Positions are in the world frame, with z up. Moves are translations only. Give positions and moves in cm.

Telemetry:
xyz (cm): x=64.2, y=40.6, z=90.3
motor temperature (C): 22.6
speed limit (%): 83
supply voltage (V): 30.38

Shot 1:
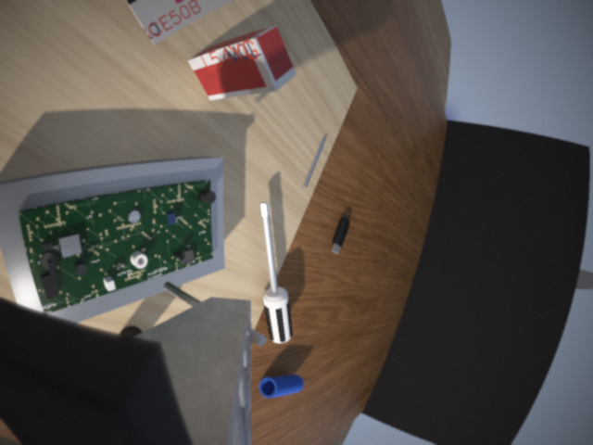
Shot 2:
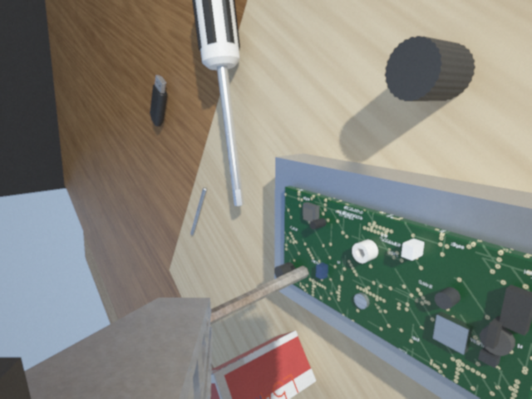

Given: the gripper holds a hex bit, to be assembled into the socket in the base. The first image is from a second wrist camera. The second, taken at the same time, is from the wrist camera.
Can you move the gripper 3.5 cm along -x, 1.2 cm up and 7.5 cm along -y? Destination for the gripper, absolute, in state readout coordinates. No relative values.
x=60.7, y=33.1, z=91.5
